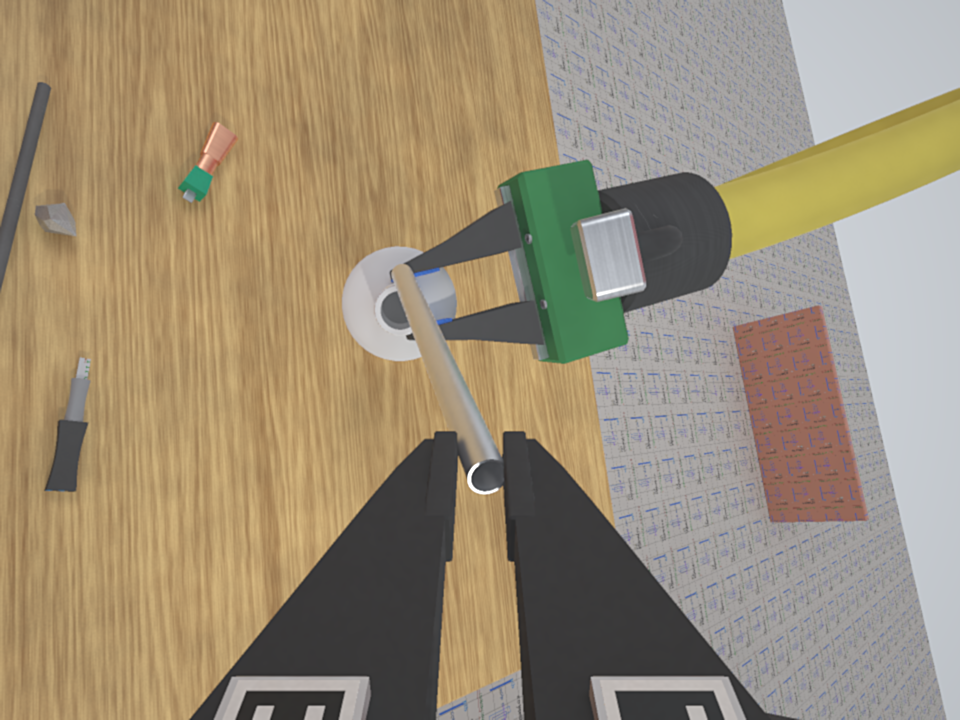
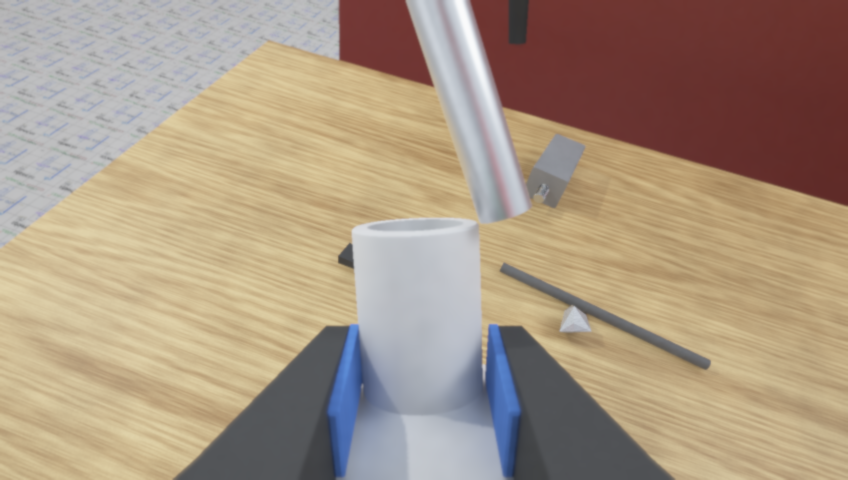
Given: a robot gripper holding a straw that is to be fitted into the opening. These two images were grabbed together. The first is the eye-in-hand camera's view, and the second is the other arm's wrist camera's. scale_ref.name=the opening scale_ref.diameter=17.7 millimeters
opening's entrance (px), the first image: (400, 310)
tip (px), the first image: (401, 274)
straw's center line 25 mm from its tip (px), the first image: (409, 291)
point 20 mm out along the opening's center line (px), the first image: (400, 314)
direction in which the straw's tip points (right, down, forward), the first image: [-0.24, -0.41, 0.88]
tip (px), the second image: (505, 213)
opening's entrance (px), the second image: (415, 224)
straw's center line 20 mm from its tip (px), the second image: (468, 98)
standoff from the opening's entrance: 2 mm
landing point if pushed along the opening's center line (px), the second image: (505, 224)
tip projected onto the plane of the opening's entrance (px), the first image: (401, 274)

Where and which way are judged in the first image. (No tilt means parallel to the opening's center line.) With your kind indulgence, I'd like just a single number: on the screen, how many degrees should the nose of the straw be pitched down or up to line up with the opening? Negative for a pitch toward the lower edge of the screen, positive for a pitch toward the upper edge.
-16°

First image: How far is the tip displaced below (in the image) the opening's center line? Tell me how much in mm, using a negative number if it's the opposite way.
-16

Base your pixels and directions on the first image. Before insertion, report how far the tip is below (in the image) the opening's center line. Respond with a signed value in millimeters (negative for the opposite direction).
-16
